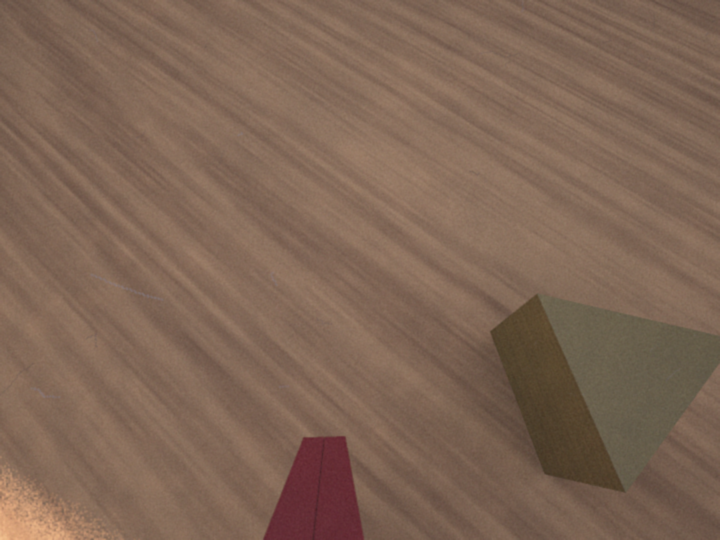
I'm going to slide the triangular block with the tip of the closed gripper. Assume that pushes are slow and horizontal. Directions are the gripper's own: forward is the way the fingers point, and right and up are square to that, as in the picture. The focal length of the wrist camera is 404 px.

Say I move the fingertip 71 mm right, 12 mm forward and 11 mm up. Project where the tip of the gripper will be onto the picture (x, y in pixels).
[582, 382]

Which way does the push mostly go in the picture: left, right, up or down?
right

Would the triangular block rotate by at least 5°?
No
